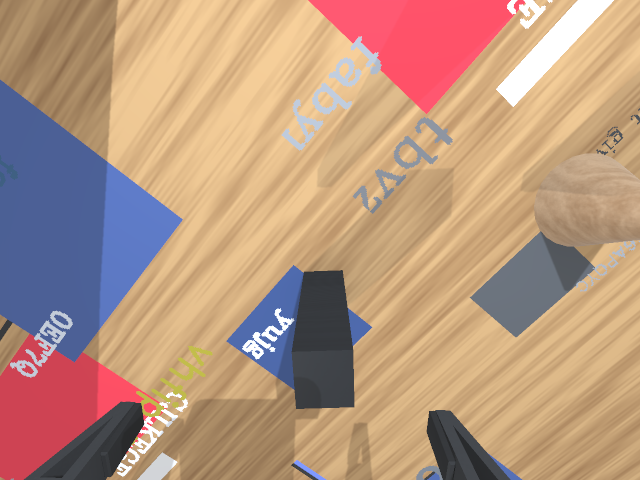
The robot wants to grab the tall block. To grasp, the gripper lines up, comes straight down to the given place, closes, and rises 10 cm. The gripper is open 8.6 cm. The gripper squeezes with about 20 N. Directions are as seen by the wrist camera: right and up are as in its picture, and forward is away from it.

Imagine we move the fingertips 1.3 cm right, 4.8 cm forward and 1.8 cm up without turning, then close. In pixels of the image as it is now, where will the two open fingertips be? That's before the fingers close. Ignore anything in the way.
[226, 319] and [423, 324]

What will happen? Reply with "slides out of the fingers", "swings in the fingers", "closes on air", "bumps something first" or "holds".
holds
